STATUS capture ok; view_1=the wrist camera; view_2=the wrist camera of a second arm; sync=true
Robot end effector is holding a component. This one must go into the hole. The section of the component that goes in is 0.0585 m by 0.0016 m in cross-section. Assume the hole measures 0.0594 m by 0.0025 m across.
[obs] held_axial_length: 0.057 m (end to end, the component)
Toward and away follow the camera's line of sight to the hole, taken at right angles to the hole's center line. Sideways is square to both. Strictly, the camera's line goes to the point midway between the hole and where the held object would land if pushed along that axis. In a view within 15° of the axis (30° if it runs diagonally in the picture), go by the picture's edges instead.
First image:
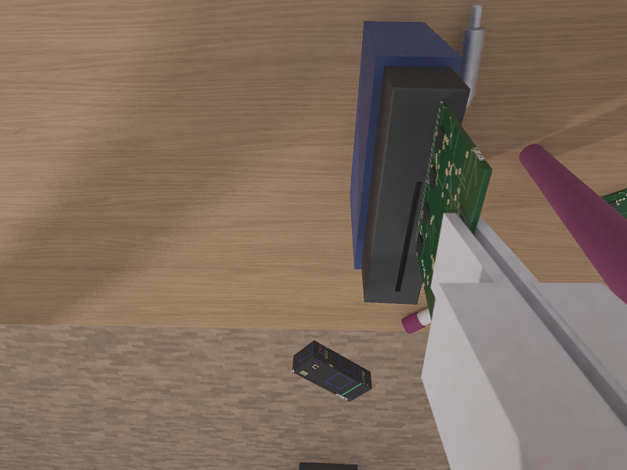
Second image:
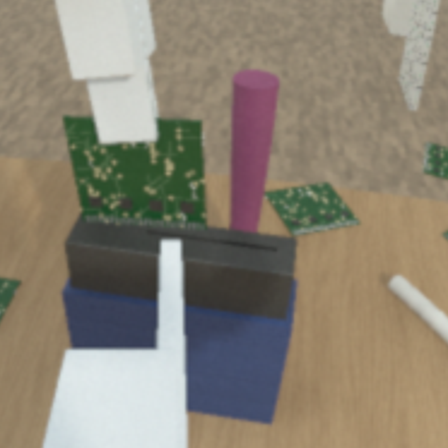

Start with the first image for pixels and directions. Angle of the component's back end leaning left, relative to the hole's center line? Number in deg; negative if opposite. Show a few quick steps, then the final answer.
Leading end at (427, 179)
20 mm back along its center line: (436, 205)
If it were straight, that would be at (438, 208)
The difference has a component of 1.2 px left
At about 3.11 px/mm, that's 1.2 / 3.11 = 0.4 mm
Its back end leans asin(0.4 / 20) = 1° that way, so its leading end points right
=> 1
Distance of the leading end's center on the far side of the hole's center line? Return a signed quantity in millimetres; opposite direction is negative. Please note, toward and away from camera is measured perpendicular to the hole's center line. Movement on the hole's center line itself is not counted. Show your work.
The first image: leading end at (427, 179), hole at (407, 242)
The second image: leading end at (143, 224), hole at (211, 240)
Let g be the gap along the axis, d the offset away from the first image's camera, and s the offset to the right in the first image
s ≈ 14.6 mm
In the first image it looks -21.4 mm out along the axis: 0.63 g + 0.78 d - 0.05 s = -21.4
In the second image it looks -31.1 mm across the axis (right is positive): 0.96 d - 0.26 s = -31.1
Solving: g = 2.4 mm, d = -28.4 mm
=> -28.4
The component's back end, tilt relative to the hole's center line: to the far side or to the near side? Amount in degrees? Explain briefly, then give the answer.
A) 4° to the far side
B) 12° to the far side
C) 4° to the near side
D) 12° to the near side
If it were straight, the component would be seen about 31° from end-on
It's seen about 27° from end-on
Its back end leans 31 - 27 = 4° to the near side, so its leading end points to the far side
=> C
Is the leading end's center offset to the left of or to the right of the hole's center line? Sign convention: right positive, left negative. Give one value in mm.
14.6
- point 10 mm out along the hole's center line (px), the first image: (410, 257)
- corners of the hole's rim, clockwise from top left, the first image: (416, 181), (422, 182), (400, 291), (394, 291)
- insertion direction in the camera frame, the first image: [0.05, -0.60, 0.80]
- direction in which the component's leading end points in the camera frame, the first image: [0.10, -0.55, 0.83]
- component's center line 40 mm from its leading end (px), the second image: (134, 152)
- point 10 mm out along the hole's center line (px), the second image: (212, 223)
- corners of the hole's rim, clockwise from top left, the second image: (147, 230), (276, 247), (276, 251), (146, 233)
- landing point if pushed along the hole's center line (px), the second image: (144, 227)
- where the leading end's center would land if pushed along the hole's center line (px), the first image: (426, 177)
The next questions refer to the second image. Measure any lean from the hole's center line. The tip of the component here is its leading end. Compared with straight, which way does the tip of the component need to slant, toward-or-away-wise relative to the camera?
Toward the camera
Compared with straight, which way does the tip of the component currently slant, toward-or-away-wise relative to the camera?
Away from the camera
